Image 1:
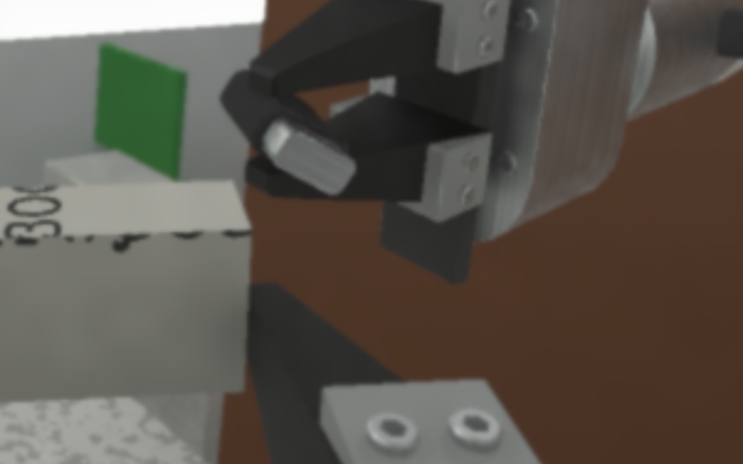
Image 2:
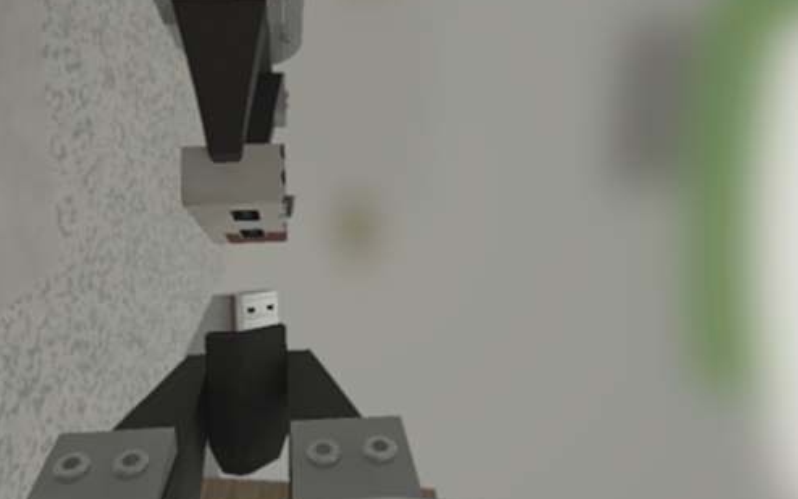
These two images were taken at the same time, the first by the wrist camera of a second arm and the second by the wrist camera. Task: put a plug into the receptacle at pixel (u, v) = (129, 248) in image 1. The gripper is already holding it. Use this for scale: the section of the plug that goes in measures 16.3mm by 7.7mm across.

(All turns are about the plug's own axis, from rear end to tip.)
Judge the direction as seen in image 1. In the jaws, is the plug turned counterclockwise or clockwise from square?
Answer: clockwise

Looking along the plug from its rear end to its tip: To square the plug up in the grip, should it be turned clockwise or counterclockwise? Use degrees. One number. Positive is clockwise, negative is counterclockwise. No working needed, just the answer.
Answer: 31.8
